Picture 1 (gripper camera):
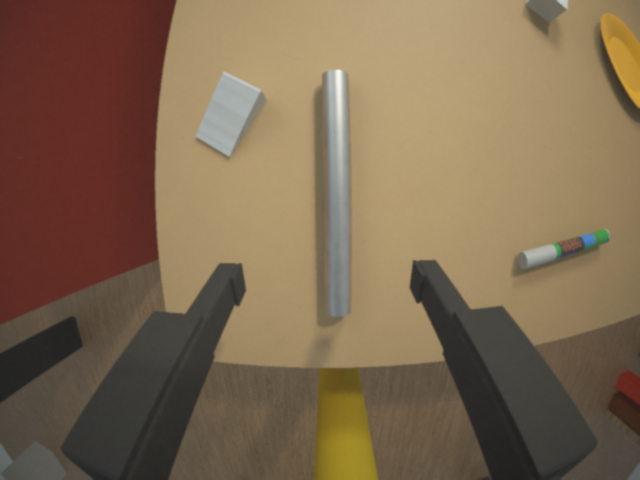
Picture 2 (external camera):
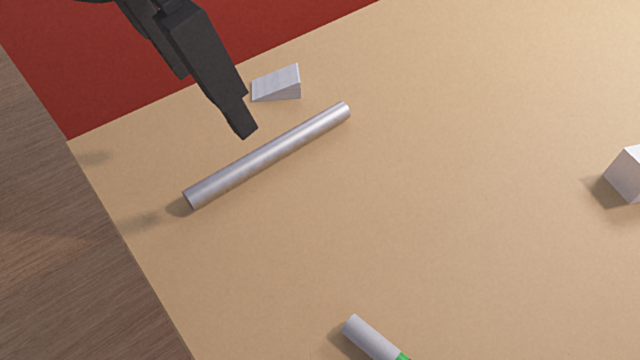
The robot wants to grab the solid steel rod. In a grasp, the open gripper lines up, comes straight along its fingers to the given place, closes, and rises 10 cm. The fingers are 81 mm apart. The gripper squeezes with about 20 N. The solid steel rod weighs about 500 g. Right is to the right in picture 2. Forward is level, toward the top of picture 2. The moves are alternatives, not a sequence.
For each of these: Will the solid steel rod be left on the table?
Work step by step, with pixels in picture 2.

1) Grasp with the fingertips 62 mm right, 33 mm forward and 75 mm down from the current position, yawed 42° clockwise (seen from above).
Open fingertips: (295, 168) and (301, 109)
Their height above the table: 18 mm
Way in: clear.
The fingers overlap it by 5 mm from their tips.
They meet a corner or a slope.
That's too steep for friction to hold.
Answer: Yes.

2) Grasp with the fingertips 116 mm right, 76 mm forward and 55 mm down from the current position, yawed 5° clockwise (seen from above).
Open fingertips: (328, 72) and (378, 114)
Their height above the table: 38 mm
Way in: clear.
Between the pads: nothing. They close 16 mm short of it.
Answer: Yes.
